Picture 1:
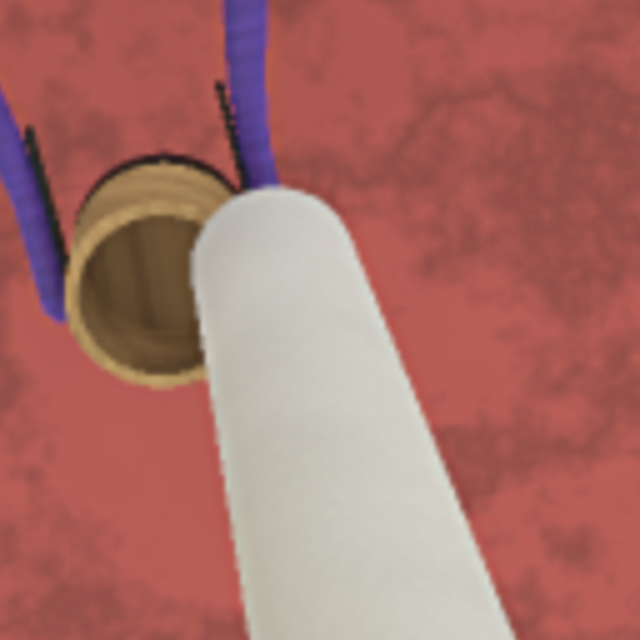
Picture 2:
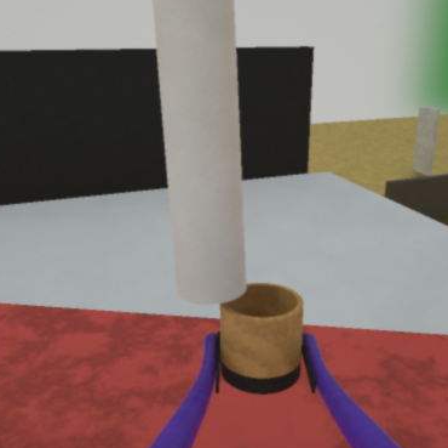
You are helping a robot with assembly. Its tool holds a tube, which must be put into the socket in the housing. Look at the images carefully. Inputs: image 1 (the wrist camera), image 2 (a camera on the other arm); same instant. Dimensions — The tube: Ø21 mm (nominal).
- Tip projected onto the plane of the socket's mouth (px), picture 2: (211, 302)
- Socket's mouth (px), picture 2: (261, 299)
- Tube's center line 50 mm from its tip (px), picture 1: (314, 411)
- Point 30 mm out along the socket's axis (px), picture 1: (158, 377)
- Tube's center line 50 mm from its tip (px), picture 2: (201, 121)
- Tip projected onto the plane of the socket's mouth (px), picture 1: (271, 255)
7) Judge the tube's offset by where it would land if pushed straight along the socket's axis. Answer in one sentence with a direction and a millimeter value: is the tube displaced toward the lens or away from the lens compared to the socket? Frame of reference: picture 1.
It is displaced 5 mm toward the lens.
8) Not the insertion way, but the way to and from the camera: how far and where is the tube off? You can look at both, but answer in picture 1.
5 mm too close to the camera
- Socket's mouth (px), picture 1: (162, 296)
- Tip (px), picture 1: (273, 266)
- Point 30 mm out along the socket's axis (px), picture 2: (263, 206)
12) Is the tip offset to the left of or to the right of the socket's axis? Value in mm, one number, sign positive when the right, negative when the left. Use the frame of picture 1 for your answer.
15
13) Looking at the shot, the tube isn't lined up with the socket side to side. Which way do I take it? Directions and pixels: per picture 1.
Left
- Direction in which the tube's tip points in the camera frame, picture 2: [0.05, 0.96, 0.28]
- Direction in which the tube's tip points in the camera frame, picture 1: [-0.06, -0.26, 0.96]
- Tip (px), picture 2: (211, 288)
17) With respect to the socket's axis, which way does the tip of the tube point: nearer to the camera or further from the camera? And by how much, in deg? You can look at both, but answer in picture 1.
0°
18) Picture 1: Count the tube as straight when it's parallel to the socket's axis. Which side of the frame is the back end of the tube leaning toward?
Right
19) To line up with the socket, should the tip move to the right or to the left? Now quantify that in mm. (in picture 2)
Right, 15 mm
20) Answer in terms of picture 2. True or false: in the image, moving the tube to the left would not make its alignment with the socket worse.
False
